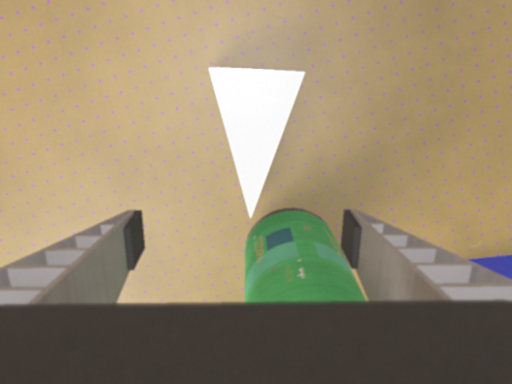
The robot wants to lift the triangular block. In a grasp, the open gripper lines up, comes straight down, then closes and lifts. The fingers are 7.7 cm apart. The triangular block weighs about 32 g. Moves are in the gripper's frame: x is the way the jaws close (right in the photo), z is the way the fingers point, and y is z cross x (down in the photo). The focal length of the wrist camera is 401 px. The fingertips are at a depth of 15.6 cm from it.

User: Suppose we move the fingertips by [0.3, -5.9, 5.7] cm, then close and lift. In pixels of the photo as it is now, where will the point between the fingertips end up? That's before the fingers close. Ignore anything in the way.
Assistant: [250, 66]

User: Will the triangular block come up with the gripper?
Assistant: Yes

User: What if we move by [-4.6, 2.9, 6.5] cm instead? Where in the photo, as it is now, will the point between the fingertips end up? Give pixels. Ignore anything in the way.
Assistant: [161, 229]

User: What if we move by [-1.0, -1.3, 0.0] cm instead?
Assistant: [217, 197]

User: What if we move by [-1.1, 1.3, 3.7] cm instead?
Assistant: [220, 222]

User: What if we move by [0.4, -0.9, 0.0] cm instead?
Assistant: [253, 208]

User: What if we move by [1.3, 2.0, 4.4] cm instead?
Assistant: [268, 229]

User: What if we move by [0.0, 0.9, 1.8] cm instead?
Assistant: [244, 230]

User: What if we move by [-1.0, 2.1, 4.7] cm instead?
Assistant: [224, 229]

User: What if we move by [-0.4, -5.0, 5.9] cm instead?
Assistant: [235, 86]
